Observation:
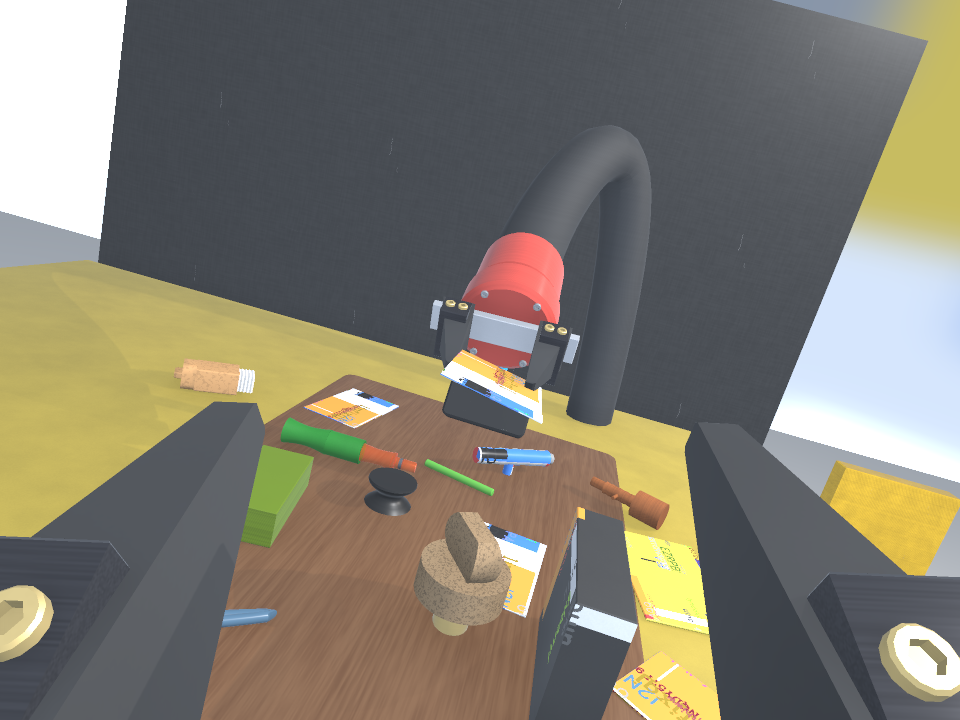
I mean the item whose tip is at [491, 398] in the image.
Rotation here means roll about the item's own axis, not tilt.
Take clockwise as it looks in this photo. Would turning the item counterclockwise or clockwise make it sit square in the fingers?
counterclockwise
